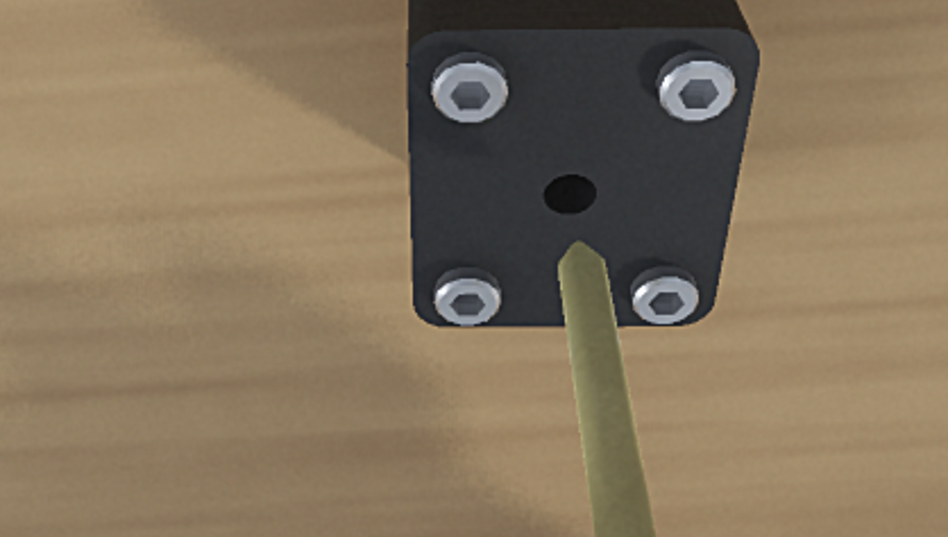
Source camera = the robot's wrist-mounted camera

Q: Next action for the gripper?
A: It's lined up and straight, so slide it straight in.
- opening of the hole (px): [570, 194]
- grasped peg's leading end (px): [578, 246]
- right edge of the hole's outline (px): [596, 190]
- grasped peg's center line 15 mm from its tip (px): [601, 388]
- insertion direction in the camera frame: [0.00, -0.52, 0.85]
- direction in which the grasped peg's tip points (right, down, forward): [0.01, -0.52, 0.86]
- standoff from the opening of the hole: 7.0 mm
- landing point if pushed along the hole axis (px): [569, 193]
